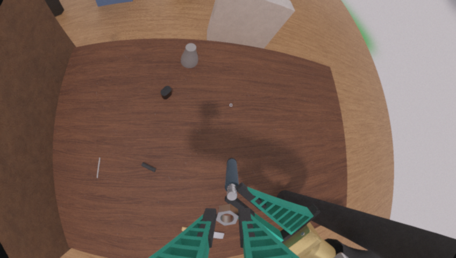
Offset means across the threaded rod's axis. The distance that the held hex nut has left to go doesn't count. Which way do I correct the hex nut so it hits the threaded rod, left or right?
right

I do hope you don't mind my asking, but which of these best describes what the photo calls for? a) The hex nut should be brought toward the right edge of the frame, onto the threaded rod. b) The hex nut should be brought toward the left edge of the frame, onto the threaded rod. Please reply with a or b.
a

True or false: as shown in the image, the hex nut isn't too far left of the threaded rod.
False
